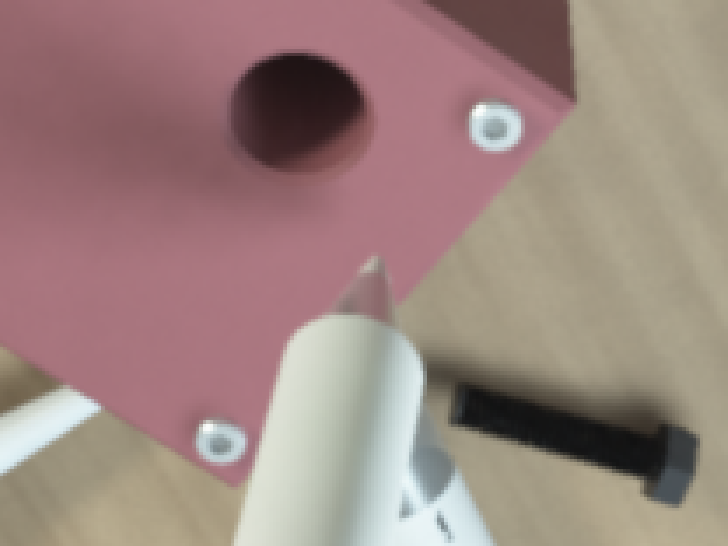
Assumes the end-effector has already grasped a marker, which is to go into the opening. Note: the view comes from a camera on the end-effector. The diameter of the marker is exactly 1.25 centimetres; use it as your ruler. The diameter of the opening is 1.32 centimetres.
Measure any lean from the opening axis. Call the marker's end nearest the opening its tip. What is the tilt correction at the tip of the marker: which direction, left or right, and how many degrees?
Left, 5°
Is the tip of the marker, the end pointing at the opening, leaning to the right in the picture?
Yes
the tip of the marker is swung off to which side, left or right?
right
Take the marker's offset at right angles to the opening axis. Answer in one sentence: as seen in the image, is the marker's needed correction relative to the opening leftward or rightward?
Its needed correction is leftward.
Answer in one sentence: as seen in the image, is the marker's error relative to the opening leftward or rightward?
Its error is rightward.
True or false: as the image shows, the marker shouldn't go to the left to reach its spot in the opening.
False
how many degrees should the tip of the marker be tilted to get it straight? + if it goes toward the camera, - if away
-3°
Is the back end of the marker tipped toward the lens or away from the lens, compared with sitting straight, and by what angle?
Away from the lens, 3°
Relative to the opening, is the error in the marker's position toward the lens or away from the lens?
Away from the lens
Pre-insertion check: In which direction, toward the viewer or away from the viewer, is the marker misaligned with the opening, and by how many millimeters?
Away from the viewer, 11.0 mm
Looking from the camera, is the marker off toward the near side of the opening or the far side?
Far side
